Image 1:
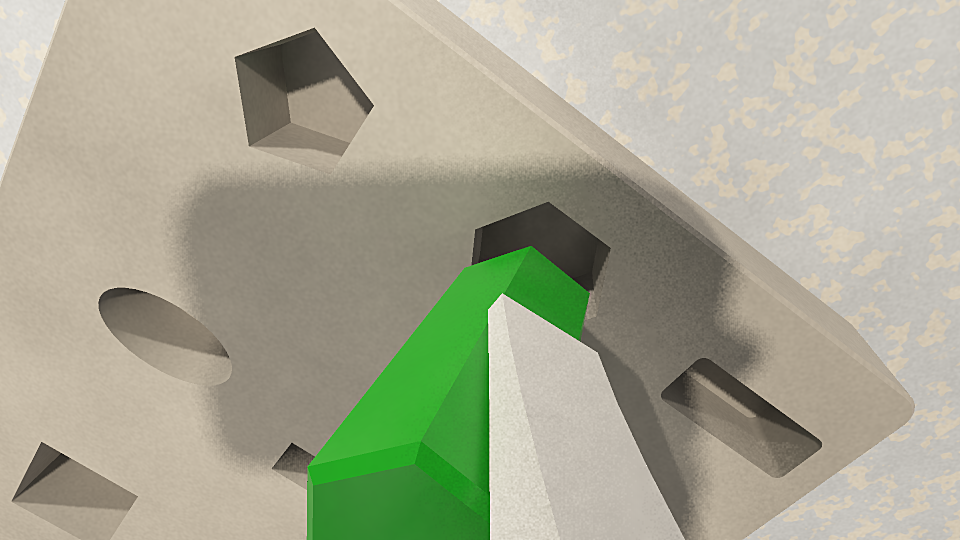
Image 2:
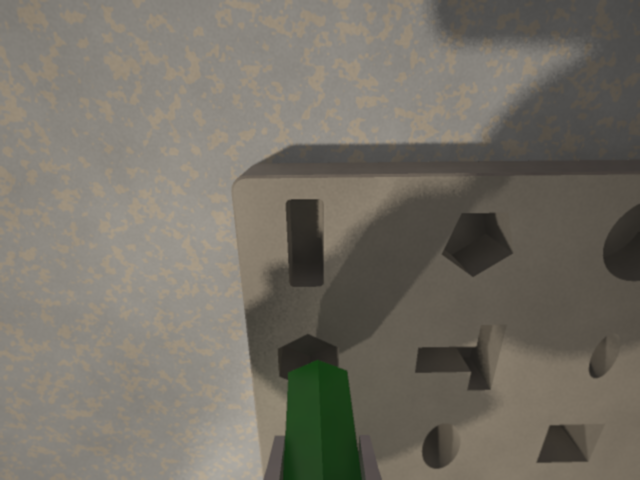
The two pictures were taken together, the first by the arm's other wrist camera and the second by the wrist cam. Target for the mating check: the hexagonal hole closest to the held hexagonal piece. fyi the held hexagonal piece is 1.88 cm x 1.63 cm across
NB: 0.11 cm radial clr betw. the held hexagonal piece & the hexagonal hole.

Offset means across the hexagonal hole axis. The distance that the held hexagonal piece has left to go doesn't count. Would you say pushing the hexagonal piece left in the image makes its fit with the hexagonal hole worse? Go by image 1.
Yes
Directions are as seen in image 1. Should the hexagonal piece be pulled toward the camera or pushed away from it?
pulled
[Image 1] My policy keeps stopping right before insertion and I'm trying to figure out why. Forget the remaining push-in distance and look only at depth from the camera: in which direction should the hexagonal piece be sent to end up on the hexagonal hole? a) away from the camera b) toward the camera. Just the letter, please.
b
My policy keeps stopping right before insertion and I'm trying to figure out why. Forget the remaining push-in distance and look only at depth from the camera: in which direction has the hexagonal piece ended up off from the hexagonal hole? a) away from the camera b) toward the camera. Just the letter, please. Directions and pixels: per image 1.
a
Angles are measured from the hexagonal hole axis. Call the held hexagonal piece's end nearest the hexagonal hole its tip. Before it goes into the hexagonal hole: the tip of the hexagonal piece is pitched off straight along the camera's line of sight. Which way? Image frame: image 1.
Away from the lens
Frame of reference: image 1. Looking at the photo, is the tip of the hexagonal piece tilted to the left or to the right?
To the right.
